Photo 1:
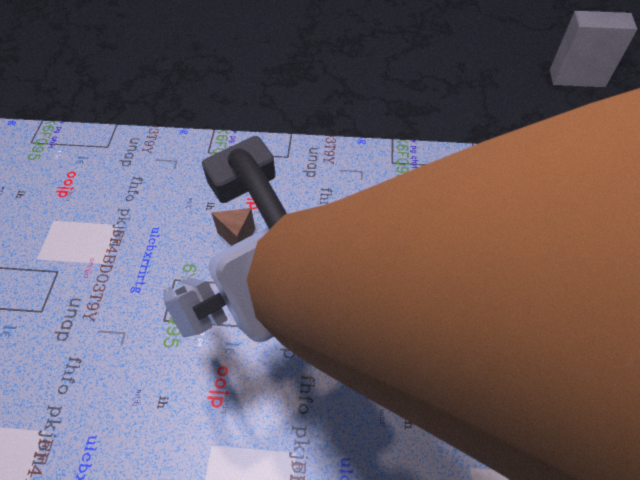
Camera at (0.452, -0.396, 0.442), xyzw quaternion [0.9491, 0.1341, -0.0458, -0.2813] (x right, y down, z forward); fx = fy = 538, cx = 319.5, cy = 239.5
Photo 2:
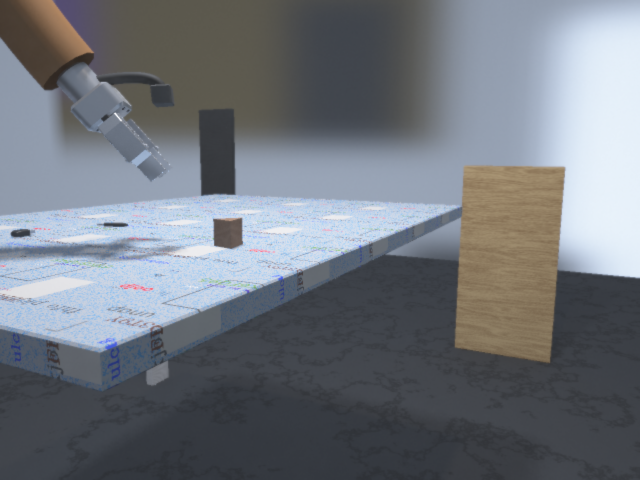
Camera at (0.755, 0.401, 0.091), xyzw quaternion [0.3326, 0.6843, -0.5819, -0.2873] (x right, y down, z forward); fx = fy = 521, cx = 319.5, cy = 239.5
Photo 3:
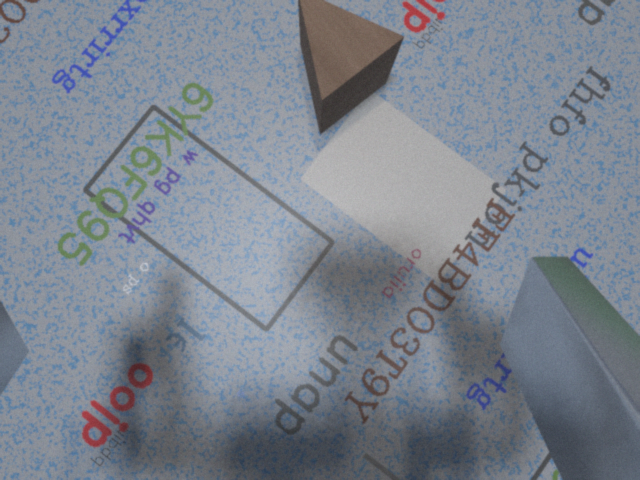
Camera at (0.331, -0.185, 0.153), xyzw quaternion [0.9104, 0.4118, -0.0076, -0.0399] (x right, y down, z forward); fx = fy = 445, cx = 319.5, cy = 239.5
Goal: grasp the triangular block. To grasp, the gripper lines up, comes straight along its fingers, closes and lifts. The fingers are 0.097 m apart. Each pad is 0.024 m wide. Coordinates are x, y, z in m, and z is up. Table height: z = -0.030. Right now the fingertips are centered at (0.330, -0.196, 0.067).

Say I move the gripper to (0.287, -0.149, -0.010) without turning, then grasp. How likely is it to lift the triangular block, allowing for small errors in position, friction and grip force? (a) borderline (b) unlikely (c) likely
a
